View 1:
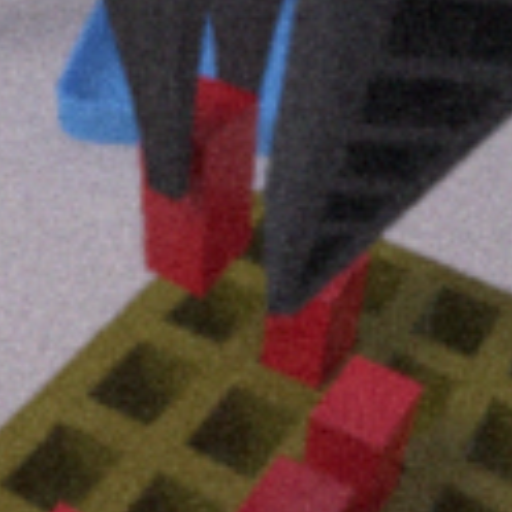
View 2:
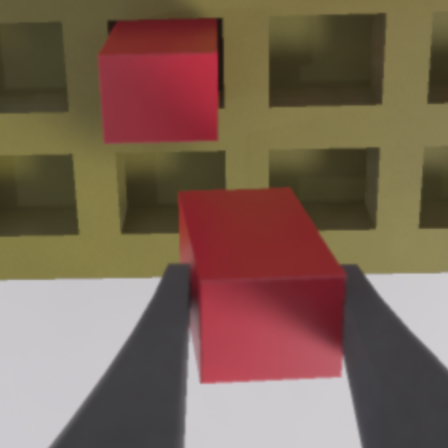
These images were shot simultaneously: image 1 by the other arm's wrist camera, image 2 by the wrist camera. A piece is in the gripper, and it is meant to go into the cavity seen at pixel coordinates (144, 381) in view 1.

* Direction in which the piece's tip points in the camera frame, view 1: [0.02, 0.54, 0.84]

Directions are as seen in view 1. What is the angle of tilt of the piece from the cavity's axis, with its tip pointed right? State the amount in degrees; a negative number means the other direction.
0
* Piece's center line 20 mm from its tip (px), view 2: (248, 267)

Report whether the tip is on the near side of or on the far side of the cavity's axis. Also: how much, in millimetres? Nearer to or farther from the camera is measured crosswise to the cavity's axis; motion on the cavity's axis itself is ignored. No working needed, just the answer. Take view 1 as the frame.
Far side, 16 mm

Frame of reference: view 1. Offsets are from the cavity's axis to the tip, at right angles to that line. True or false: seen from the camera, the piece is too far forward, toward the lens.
False

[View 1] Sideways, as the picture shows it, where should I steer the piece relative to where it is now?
Further left

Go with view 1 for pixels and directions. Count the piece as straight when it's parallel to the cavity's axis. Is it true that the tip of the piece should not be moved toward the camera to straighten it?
No

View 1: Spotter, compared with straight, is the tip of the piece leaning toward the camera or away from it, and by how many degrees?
Away from the camera, 7°
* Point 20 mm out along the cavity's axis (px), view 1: (142, 323)
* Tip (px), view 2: (234, 230)
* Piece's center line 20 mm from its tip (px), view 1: (198, 196)
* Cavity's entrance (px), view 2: (323, 190)
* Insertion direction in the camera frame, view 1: [0.01, 0.64, 0.77]
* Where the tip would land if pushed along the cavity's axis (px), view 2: (231, 182)
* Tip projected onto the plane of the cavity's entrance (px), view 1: (196, 338)

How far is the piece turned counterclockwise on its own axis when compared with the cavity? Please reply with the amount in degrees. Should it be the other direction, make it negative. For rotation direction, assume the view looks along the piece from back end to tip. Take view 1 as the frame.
-1
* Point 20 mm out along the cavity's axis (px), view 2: (334, 224)
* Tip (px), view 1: (197, 257)
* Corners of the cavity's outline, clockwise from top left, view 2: (268, 149), (380, 147), (376, 229), (268, 231)
